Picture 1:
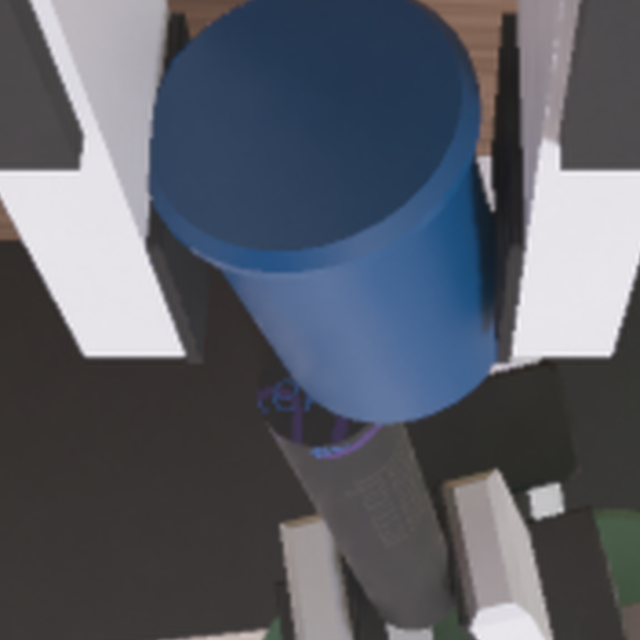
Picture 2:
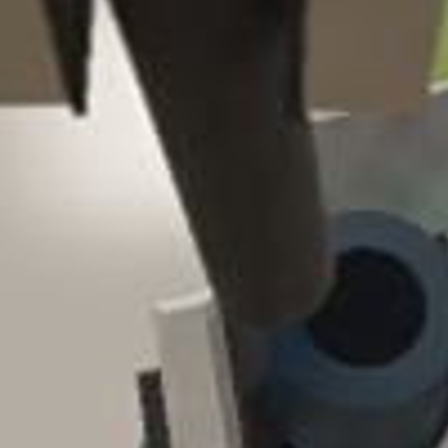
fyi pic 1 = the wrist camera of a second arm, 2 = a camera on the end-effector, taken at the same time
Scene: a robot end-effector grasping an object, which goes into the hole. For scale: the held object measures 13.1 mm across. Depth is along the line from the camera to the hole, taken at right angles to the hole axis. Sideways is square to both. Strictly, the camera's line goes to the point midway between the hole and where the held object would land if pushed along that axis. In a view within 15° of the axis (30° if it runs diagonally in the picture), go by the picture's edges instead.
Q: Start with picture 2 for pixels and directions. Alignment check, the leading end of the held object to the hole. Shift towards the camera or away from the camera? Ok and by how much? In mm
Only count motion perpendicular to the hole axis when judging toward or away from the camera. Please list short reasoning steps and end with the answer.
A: Tip at [270, 268], hole at [363, 306]
Gap along the axis ≈ 9.9 mm
Pushed straight in, it lands at [273, 300]
Its miss has a component of 6.4 px away from the camera
Scale that way ≈ 8.81 px/mm
Offset = 6.4 / 8.81 = 0.7 mm
So: towards, 0.7 mm
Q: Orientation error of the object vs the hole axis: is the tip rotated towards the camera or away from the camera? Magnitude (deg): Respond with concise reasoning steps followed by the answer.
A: If it were straight, the object would be seen about 20° from end-on
It's seen about 21° from end-on
Its tail end leans 21 - 20 = 1° away from the camera, so its tip points towards the camera
So: towards, 1°
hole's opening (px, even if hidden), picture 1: [394, 311]
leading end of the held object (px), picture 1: [321, 386]
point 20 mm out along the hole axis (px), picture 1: [432, 395]
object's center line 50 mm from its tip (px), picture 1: [393, 542]
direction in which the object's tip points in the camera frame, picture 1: [-0.12, -0.43, -0.89]
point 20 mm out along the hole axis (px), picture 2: [369, 240]
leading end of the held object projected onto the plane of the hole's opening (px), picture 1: [294, 343]
